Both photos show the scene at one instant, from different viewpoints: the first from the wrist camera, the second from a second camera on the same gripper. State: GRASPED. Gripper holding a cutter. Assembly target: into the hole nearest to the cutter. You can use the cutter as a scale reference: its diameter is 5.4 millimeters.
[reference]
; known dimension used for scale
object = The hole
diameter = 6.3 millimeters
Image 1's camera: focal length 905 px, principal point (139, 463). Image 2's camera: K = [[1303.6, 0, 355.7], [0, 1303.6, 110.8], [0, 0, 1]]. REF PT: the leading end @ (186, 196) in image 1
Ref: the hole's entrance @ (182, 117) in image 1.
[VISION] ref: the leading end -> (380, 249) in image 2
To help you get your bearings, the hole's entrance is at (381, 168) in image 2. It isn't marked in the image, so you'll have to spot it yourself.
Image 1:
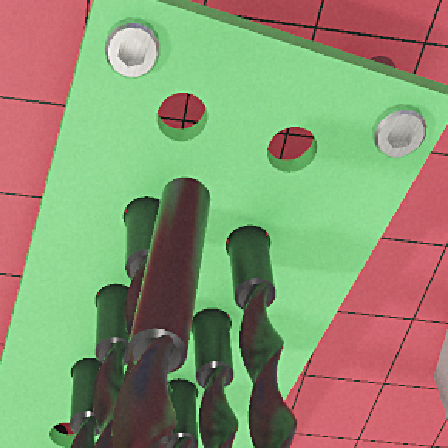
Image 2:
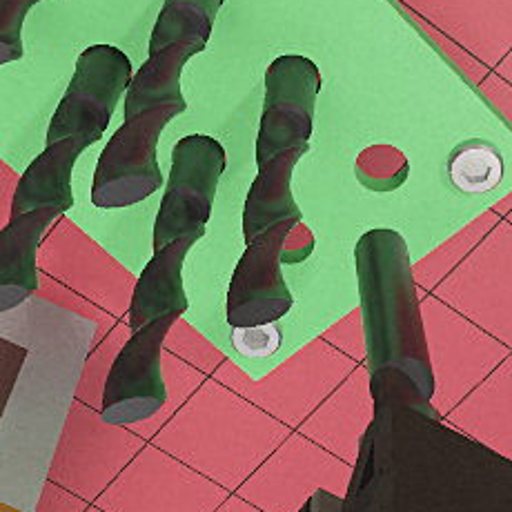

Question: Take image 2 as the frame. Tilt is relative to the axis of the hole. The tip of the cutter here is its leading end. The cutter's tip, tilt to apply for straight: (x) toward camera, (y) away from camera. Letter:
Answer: x
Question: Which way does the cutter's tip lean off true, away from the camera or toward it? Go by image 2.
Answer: Away
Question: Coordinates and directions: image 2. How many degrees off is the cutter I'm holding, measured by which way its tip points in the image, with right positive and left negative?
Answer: -3.9°
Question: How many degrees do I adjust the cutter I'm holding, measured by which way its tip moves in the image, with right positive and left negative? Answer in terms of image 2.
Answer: 3.9°
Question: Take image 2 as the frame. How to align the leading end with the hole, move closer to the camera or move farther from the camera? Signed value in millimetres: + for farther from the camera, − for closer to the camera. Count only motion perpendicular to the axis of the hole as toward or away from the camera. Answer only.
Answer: 0.1
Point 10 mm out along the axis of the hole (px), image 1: (184, 159)
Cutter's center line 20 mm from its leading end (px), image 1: (165, 310)
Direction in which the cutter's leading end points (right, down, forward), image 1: [0.13, -0.73, 0.67]
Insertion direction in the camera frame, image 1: [0.00, -0.74, 0.67]
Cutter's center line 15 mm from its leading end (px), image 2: (392, 321)
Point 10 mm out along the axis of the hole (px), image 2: (381, 212)
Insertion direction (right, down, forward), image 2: [0.02, -0.44, 0.90]
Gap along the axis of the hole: 17.6 mm
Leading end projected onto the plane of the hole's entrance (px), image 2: (380, 167)
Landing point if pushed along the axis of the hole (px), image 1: (181, 118)
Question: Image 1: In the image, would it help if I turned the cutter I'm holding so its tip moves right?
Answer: No
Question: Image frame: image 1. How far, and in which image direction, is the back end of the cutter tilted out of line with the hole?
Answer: 7.6° to the left
